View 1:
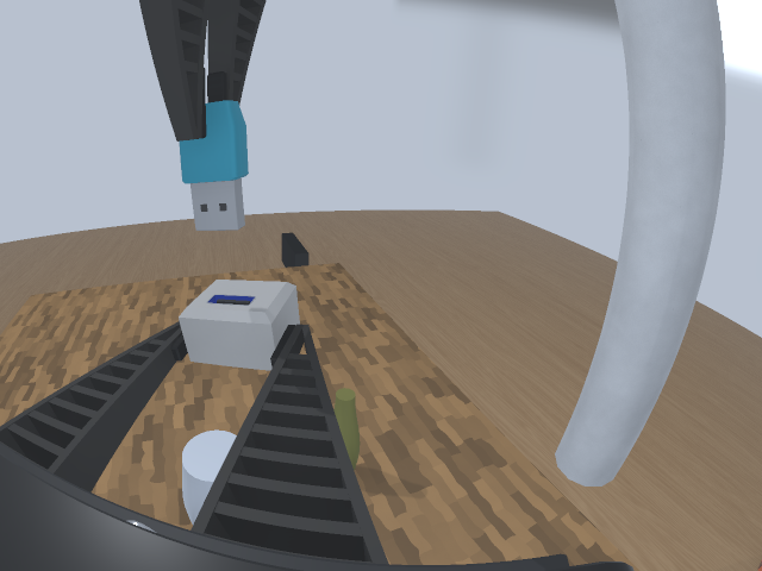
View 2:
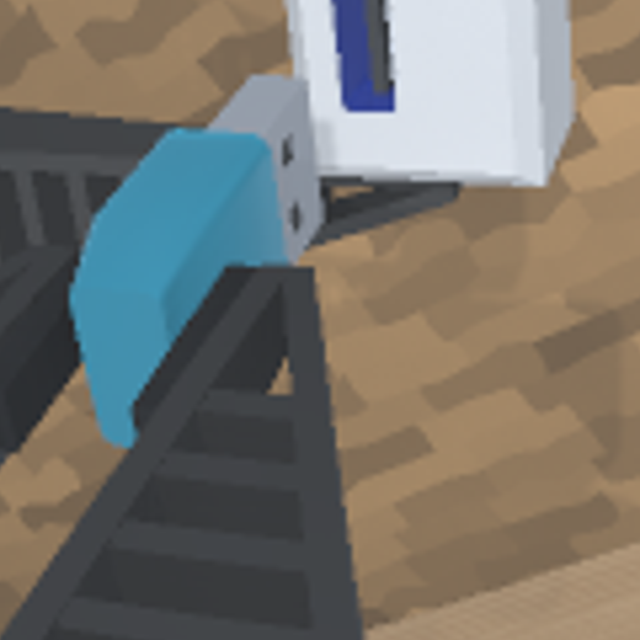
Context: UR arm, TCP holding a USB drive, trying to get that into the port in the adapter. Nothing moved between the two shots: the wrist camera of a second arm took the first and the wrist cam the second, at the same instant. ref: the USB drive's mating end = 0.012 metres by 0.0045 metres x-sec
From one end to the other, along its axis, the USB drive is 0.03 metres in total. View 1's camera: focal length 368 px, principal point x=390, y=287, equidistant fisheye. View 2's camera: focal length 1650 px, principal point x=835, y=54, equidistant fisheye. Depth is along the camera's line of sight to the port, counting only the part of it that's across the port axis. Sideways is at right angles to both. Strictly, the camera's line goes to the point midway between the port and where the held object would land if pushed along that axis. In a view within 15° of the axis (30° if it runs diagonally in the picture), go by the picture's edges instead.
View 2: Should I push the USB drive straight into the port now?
Yes. It's lined up and straight, so push it straight in.

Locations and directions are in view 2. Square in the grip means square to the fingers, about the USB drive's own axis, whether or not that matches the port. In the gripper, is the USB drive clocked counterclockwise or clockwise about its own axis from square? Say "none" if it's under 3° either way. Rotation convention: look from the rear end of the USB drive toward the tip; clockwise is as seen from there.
none
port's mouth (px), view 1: x=231, y=299
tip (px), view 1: x=220, y=228
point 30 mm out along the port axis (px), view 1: x=215, y=184
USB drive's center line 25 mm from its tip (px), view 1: x=212, y=124
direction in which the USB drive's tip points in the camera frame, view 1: [-0.02, 0.91, 0.41]
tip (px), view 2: x=288, y=147
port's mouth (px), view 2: x=363, y=45
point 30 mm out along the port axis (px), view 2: x=238, y=217
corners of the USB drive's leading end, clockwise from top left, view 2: x=250, y=73, x=307, y=75, x=325, y=219, x=270, y=216
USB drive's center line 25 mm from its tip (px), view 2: x=160, y=327
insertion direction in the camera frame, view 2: [0.04, -0.40, 0.92]
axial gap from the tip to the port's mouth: 19.3 mm
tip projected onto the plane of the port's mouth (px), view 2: x=363, y=45
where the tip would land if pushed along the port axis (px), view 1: x=231, y=299

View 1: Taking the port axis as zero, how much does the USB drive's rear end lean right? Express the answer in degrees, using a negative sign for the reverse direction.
0
